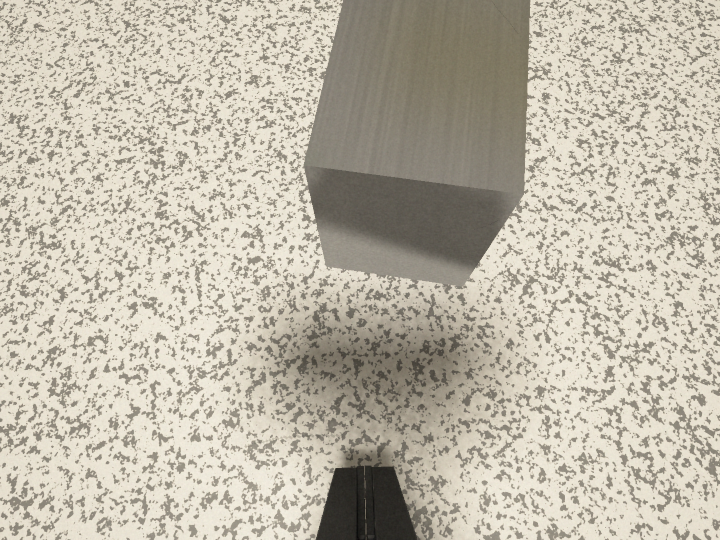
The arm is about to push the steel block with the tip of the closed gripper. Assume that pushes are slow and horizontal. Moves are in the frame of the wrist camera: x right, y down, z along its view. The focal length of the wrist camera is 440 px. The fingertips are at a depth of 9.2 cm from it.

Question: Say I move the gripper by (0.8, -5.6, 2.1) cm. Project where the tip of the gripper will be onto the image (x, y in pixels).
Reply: (395, 221)

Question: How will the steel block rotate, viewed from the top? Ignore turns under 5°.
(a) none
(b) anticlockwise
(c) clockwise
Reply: a
